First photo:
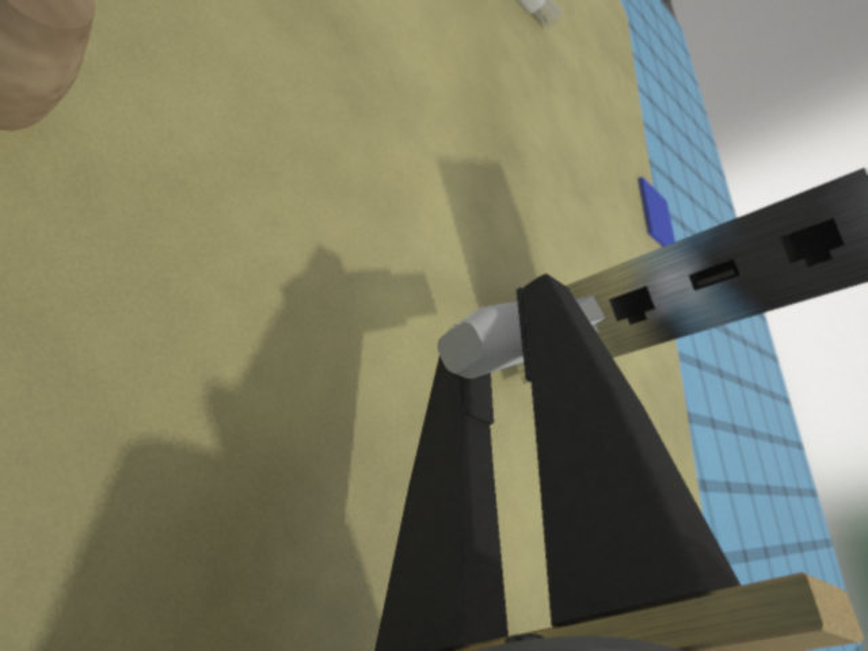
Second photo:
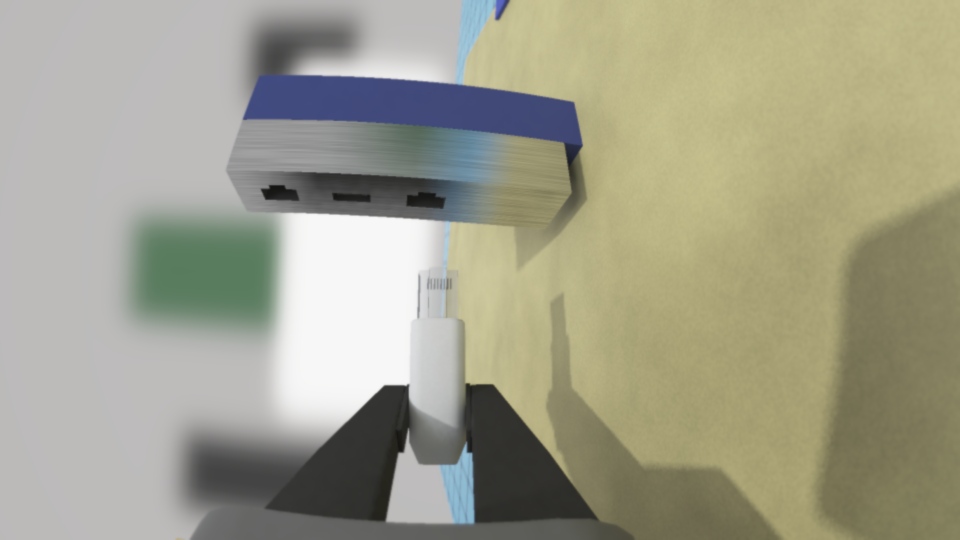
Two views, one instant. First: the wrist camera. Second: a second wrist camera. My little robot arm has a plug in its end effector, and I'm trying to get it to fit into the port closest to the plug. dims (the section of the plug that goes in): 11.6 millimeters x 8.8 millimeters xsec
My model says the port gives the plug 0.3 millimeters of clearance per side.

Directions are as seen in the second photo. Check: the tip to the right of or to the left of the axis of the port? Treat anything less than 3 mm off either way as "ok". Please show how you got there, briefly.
Tip at (438, 273), port at (425, 202)
Gap along the axis ≈ 23.7 mm
Pushed straight in, it lands at (440, 204)
Its miss has a component of 14.6 px to the right
Scale that way ≈ 3.12 px/mm
Offset = 14.6 / 3.12 = 4.7 mm
So: right
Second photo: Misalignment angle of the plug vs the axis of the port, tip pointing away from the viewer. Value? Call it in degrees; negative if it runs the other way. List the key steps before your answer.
If it were straight, the plug would be seen about 68° from end-on
It's seen about 71° from end-on
Its back end leans 71 - 68 = 3° away from the viewer, so its tip points toward the viewer
So: -3
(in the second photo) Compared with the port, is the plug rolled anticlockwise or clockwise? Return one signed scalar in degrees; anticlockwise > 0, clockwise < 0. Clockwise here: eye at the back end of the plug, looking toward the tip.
+10
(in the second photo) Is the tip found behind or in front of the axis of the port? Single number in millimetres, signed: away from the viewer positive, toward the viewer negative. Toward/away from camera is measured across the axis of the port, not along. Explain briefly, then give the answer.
The second photo: tip at (438, 273), port at (425, 202)
The first photo: tip at (581, 317), port at (631, 303)
Let g be the gap along the axis, d the offset away from the second photo's camera, and s the offset to the right in the second photo
s ≈ 4.7 mm
In the second photo it looks 21.0 mm out along the axis: 0.86 g + 0.51 d - 0.01 s = 21.0
In the first photo it looks -1.1 mm across the axis (down is positive): -1.0 d + 0.07 s = -1.1
Solving: g = 23.6 mm, d = 1.4 mm
So: +1.4
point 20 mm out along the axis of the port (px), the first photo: (604, 313)
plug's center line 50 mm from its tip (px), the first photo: (474, 344)
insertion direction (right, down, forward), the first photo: [0.60, -0.16, 0.78]
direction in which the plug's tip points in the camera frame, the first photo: [0.62, -0.12, 0.78]
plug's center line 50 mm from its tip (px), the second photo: (437, 445)
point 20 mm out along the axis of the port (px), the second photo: (423, 259)
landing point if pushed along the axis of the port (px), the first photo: (615, 305)
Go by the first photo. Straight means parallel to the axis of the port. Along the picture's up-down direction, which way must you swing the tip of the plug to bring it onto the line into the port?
Upward
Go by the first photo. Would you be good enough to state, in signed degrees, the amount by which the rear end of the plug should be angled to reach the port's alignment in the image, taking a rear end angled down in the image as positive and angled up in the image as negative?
+2°
